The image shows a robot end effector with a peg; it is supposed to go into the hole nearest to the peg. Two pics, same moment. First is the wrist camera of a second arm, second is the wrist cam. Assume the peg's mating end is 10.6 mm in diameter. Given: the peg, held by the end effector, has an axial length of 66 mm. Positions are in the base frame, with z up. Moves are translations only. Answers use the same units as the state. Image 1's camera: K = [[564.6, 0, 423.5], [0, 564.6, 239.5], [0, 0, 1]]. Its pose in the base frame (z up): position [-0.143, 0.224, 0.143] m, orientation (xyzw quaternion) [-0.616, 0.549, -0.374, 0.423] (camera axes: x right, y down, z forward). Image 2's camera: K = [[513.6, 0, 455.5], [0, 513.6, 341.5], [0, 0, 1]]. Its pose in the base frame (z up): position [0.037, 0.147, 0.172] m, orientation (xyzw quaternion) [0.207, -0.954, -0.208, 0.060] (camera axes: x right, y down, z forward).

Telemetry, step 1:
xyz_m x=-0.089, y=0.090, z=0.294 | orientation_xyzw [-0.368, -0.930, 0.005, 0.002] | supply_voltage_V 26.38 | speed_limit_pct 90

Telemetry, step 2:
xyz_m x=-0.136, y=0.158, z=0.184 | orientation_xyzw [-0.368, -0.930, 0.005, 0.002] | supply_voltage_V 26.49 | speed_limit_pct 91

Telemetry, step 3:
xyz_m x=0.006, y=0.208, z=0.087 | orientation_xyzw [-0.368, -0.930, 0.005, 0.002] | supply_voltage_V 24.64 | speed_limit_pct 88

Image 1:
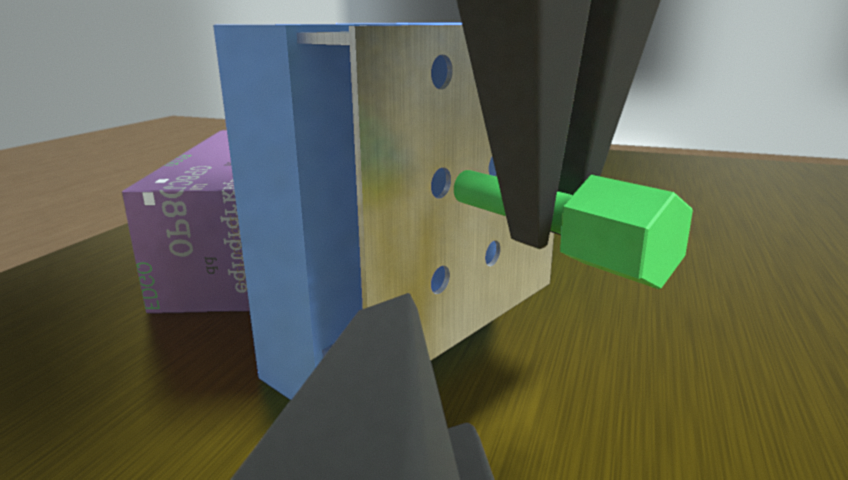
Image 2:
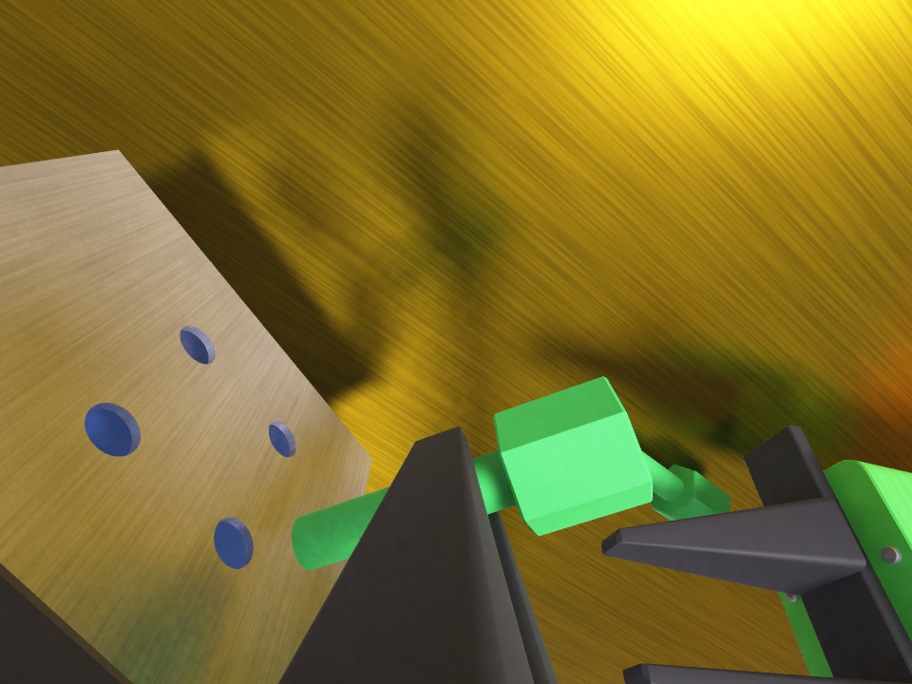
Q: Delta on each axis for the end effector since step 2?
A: x=0.142, y=0.050, z=-0.097
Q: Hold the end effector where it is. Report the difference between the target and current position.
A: x=0.000, y=0.000, z=0.000
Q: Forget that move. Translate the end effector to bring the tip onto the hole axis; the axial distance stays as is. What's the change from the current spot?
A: x=0.005, y=-0.003, z=-0.003
